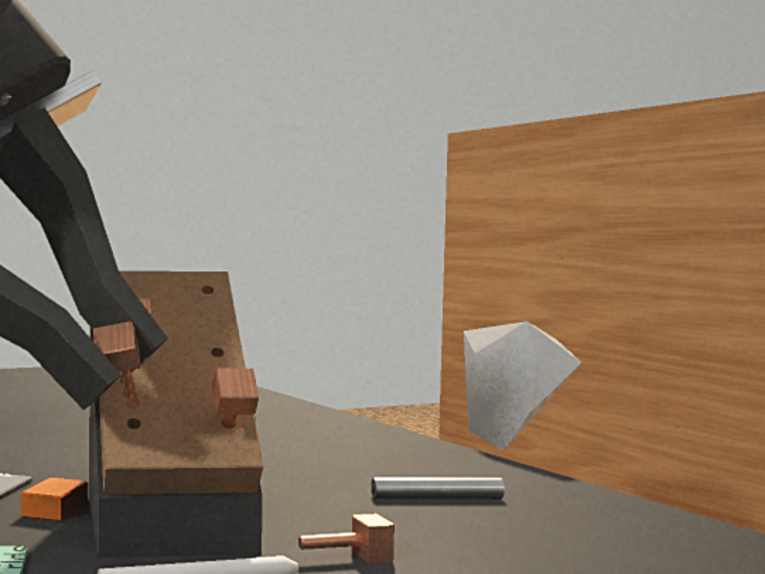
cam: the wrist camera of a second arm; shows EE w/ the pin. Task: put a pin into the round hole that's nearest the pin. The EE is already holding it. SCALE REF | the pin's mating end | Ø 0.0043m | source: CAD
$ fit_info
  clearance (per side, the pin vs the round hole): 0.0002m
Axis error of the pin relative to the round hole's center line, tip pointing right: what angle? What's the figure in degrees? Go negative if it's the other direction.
16
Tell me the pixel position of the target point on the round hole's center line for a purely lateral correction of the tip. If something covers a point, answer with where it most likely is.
[135, 404]
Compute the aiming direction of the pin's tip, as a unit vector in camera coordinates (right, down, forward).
[0.21, 0.74, 0.63]
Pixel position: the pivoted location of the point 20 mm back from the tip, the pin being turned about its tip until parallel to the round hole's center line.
[137, 363]
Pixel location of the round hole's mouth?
[133, 423]
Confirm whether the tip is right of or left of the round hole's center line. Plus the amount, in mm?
0.7 mm left
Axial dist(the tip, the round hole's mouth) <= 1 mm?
No
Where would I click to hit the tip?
[133, 404]
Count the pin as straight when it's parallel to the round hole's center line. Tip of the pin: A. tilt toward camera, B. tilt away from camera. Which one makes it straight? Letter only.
B
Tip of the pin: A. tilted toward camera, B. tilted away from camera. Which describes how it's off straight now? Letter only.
A
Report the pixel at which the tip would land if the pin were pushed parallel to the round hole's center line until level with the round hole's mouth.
[131, 423]
